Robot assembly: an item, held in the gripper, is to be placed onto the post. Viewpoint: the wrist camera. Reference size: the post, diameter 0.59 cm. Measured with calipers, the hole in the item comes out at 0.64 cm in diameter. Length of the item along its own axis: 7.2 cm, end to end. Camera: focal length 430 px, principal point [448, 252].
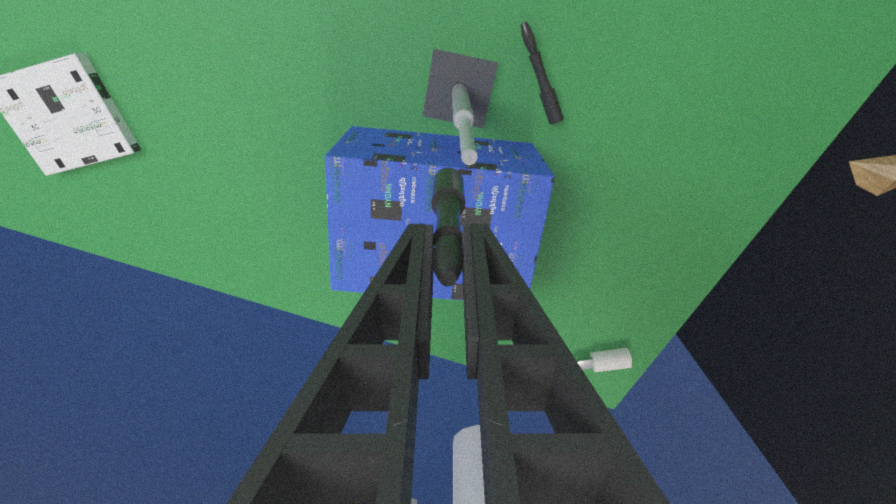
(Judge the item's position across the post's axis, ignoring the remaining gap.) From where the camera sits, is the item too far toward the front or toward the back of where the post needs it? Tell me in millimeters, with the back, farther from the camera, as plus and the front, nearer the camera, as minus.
+8.5 mm
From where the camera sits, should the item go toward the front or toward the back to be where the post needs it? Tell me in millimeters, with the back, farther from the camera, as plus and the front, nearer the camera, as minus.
-8.5 mm
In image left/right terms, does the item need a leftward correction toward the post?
No
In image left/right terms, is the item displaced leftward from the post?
Yes
